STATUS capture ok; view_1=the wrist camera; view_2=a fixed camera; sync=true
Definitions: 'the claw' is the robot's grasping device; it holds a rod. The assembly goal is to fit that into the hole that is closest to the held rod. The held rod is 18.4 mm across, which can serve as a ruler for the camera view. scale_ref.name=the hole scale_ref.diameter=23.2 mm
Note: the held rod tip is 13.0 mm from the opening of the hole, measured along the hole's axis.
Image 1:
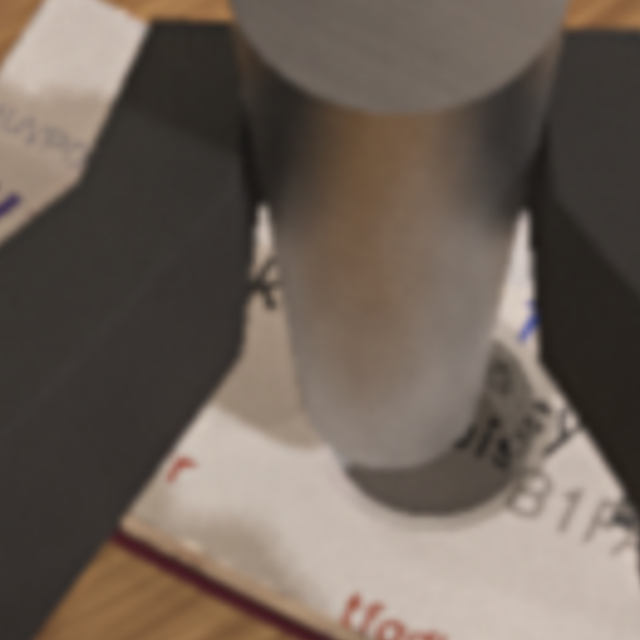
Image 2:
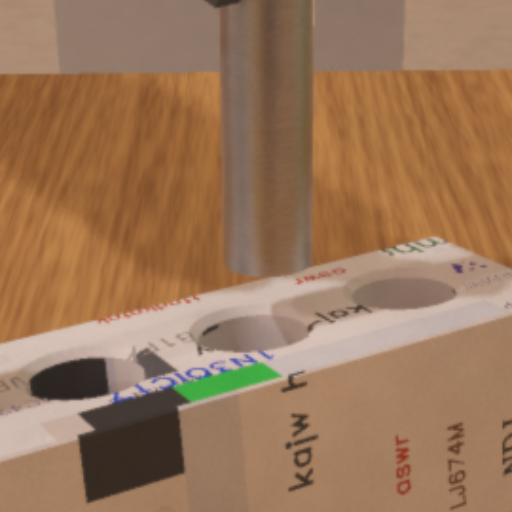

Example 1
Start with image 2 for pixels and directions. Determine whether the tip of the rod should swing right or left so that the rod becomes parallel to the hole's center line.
right
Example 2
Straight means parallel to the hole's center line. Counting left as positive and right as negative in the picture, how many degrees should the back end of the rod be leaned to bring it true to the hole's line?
4°
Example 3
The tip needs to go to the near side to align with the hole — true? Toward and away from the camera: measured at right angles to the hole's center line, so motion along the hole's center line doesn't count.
yes
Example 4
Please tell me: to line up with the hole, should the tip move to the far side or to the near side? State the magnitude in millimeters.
3.4 mm to the near side
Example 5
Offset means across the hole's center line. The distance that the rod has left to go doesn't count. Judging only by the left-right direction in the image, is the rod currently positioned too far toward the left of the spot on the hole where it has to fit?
No
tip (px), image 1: (389,382)
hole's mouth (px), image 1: (432,413)
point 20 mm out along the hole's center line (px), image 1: (444,380)
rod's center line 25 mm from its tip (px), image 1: (391,312)
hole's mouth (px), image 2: (253,327)
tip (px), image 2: (267,261)
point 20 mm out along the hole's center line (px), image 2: (246,235)
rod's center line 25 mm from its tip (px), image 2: (267,143)
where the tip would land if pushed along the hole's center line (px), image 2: (271,319)
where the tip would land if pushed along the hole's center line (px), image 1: (385,404)
